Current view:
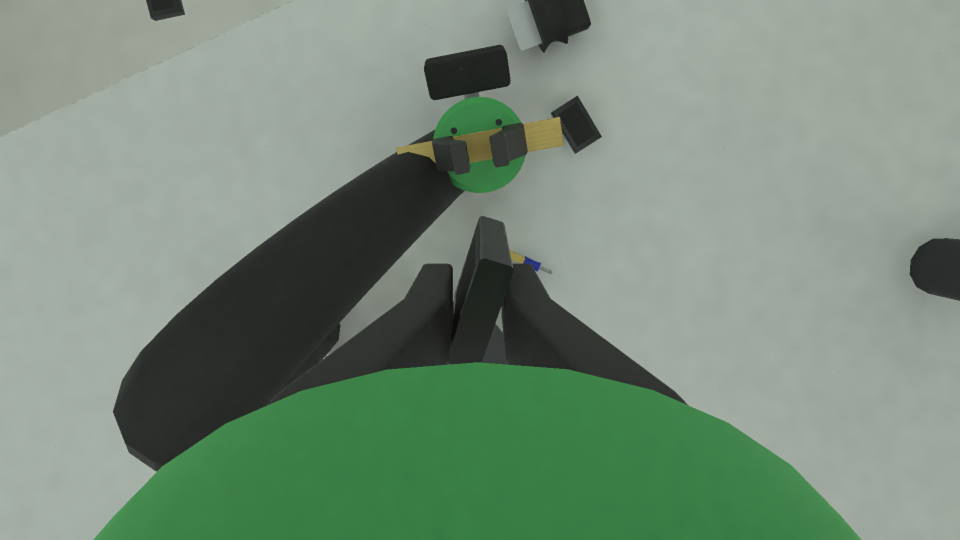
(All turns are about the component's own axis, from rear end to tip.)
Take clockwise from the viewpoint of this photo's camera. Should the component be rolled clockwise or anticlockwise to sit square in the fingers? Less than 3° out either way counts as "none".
Anticlockwise
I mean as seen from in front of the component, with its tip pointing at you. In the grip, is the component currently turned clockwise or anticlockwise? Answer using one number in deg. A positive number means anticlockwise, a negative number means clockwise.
17.4
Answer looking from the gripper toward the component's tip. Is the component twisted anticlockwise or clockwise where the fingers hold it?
Clockwise
